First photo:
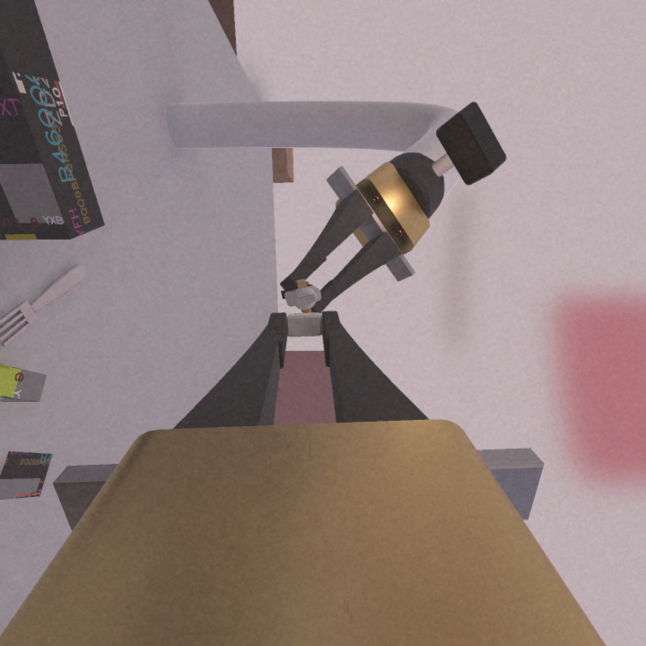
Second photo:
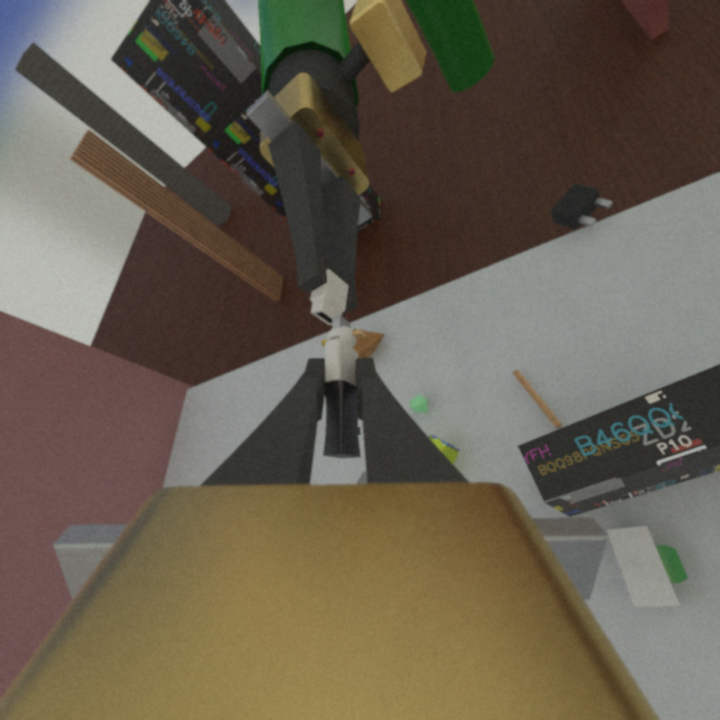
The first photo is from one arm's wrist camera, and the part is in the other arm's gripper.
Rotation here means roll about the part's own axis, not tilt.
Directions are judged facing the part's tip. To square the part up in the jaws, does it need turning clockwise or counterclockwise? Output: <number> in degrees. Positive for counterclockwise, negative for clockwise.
27

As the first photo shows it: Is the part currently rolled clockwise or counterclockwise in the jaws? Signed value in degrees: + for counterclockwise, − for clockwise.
-27

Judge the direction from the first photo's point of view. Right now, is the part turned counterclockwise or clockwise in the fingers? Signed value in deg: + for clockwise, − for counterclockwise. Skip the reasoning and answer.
27
